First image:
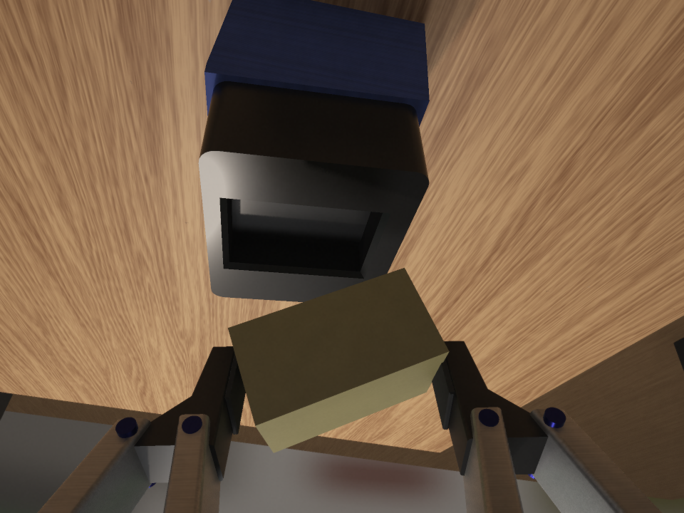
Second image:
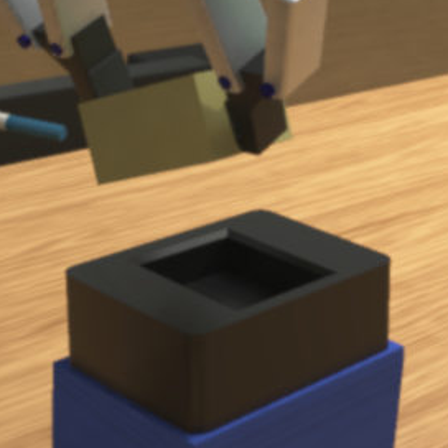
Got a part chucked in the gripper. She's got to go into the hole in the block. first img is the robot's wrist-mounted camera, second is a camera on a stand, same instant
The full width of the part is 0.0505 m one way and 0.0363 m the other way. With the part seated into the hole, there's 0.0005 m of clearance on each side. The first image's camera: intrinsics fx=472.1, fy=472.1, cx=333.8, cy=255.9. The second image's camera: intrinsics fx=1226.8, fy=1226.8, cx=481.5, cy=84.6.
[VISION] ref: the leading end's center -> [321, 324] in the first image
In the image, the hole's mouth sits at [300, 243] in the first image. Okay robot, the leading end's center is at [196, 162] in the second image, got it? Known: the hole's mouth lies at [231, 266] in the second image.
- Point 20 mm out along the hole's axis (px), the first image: [299, 291]
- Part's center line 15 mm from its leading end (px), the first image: [339, 369]
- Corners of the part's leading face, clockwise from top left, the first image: [227, 327], [404, 267], [392, 321], [250, 372]
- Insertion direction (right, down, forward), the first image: [-0.02, -0.82, 0.57]
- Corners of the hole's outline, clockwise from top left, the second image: [135, 260], [226, 231], [329, 272], [237, 307]
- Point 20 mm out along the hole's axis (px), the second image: [231, 208]
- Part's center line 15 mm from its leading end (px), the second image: [184, 115]
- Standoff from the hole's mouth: 0.0359 m
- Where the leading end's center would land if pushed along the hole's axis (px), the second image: [198, 268]
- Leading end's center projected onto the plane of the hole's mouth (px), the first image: [321, 229]
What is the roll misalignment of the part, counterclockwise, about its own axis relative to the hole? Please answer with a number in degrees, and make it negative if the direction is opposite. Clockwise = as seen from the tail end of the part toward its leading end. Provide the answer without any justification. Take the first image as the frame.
10
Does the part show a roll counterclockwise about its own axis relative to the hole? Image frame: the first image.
Yes
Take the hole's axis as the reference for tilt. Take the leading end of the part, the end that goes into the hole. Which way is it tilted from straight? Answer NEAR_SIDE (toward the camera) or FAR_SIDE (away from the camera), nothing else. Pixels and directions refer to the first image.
NEAR_SIDE
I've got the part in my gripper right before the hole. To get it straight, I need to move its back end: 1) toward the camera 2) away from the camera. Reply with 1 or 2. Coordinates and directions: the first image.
1
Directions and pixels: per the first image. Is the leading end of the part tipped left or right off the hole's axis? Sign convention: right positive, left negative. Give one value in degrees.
-20
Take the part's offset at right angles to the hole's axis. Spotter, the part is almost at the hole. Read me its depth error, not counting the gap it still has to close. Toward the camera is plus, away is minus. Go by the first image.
+8.0 mm
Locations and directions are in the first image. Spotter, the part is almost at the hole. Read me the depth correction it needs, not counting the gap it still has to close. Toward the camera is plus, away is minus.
-8.0 mm
